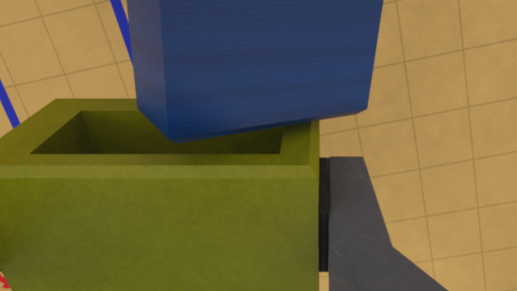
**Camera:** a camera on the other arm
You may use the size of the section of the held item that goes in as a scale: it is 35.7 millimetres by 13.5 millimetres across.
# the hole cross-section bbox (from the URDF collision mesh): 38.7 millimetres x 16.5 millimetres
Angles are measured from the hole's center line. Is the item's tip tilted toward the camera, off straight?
Yes.
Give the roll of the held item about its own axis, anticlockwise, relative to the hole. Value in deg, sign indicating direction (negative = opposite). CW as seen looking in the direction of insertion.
37
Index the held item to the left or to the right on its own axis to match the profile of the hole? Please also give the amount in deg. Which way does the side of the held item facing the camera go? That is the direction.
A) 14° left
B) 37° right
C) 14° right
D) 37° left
D
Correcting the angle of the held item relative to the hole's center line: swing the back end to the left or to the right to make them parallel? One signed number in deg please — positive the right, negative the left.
-7
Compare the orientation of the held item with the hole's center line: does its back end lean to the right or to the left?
Right
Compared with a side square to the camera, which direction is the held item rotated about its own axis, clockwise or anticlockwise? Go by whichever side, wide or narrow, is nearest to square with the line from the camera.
Anticlockwise
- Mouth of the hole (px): (170, 130)
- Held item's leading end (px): (261, 116)
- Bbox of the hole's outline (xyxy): [29, 110, 287, 154]
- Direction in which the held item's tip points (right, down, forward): [-0.10, 0.89, 0.44]
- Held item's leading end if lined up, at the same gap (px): (167, 116)
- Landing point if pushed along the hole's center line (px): (262, 129)
